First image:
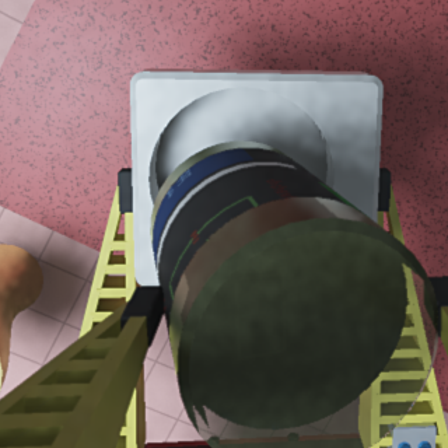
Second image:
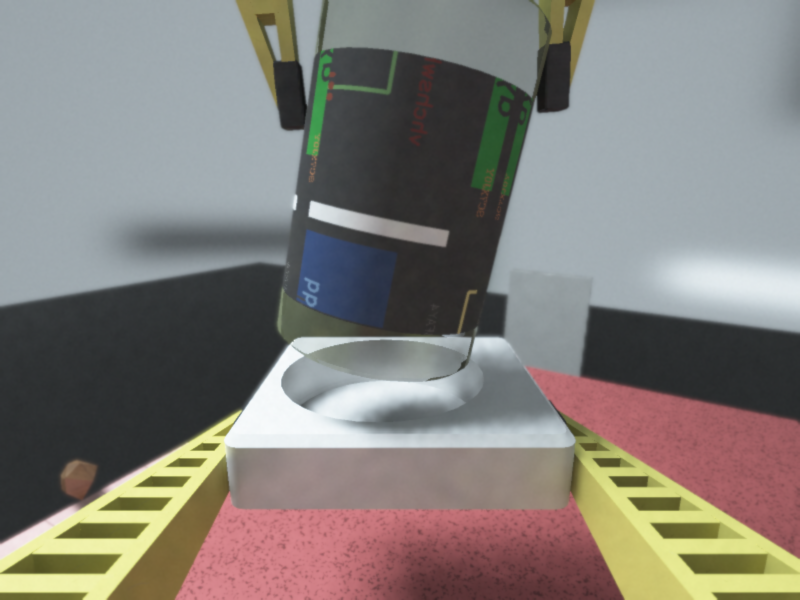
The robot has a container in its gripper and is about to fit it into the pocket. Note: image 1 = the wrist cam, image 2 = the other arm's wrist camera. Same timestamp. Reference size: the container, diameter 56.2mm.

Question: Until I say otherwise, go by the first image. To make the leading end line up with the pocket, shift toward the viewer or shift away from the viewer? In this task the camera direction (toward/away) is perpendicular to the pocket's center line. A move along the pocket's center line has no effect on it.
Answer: Toward
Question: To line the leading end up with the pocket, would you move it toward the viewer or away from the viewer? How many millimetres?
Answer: 11.2 mm toward
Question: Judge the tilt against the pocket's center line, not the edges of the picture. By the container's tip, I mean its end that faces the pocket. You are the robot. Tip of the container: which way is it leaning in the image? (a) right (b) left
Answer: b
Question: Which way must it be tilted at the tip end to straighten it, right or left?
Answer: right
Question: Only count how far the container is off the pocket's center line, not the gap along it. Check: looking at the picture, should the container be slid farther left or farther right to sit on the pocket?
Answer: Farther right
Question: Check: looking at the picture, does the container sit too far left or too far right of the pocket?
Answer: Too far left
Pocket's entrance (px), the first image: [242, 179]
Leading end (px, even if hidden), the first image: [236, 222]
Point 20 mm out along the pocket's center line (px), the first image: [242, 194]
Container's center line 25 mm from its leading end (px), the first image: [252, 248]
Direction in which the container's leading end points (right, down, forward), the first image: [-0.30, -0.18, 0.94]
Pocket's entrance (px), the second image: [383, 372]
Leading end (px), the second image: [374, 341]
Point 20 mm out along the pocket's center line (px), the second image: [382, 313]
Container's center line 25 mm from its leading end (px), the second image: [390, 258]
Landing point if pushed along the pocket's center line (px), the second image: [375, 386]
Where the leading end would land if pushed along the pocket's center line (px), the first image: [236, 210]
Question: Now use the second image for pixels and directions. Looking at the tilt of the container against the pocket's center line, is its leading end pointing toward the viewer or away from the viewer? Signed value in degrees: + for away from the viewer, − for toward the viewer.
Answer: 0.8
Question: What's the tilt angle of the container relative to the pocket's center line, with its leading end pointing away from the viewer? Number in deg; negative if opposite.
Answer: 0.8
